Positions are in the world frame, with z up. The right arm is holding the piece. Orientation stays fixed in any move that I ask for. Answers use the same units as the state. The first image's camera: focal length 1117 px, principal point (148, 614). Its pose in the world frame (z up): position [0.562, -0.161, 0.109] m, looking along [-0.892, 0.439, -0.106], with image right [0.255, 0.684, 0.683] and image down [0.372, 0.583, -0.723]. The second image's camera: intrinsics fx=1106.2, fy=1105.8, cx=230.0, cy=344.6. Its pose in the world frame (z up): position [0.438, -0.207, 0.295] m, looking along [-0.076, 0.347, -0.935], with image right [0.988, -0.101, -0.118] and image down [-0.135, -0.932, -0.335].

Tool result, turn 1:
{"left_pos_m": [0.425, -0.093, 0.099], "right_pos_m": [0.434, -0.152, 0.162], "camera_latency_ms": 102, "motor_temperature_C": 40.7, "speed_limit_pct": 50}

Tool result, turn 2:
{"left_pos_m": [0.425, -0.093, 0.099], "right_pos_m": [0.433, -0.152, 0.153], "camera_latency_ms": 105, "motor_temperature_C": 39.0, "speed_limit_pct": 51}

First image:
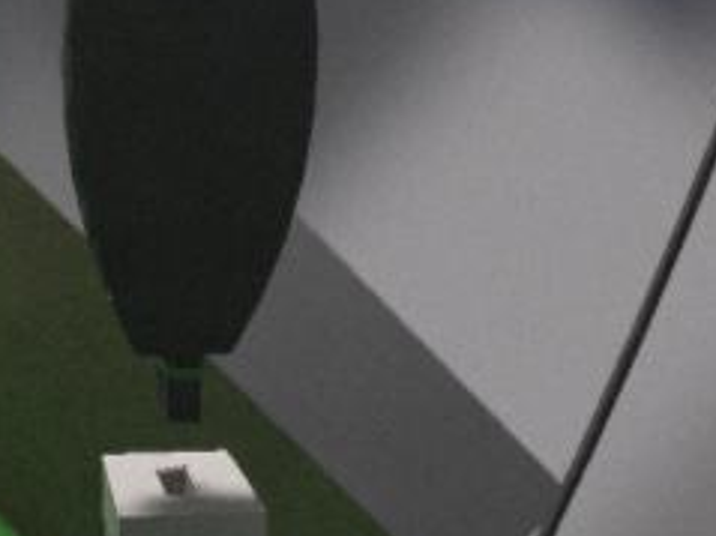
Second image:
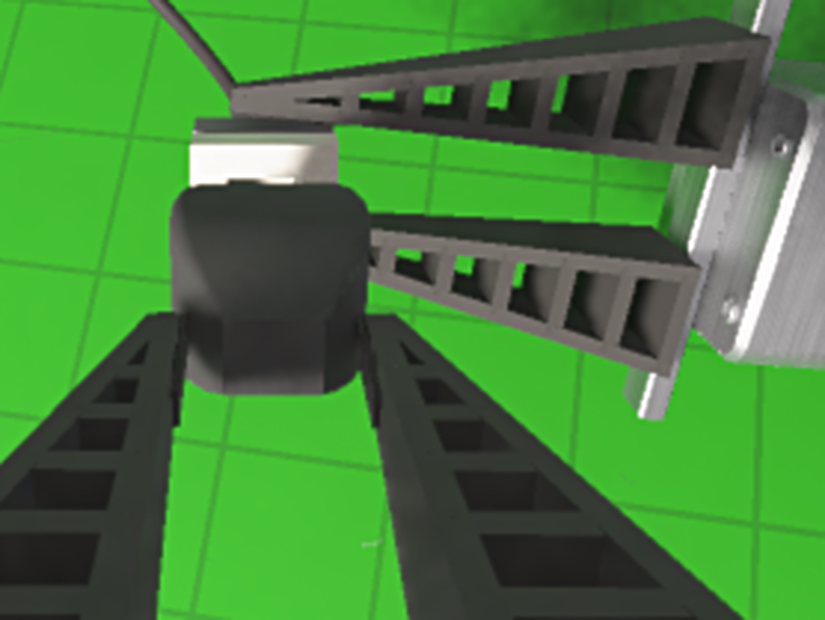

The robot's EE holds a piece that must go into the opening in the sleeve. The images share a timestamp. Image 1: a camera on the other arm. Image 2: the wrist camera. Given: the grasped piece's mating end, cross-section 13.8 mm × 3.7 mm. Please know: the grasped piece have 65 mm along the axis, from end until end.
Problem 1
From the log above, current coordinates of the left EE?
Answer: [0.425, -0.093, 0.099]
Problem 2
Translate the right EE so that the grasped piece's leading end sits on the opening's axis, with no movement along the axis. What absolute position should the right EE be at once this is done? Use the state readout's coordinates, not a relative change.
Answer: [0.433, -0.152, 0.153]
